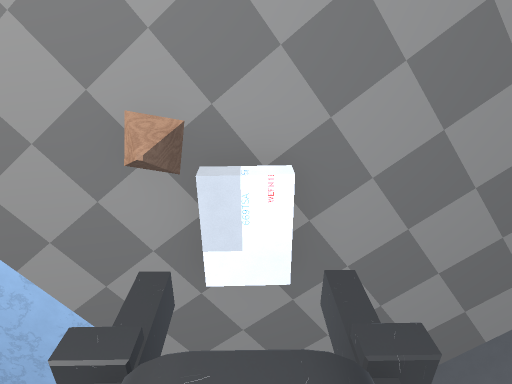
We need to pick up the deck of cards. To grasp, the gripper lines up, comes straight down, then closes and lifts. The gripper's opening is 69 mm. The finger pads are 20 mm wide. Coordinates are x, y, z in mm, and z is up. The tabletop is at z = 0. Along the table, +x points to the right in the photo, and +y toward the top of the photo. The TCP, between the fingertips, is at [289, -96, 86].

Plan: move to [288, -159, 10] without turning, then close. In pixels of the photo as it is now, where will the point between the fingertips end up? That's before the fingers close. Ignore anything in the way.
[248, 282]

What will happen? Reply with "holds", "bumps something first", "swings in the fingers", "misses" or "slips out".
holds
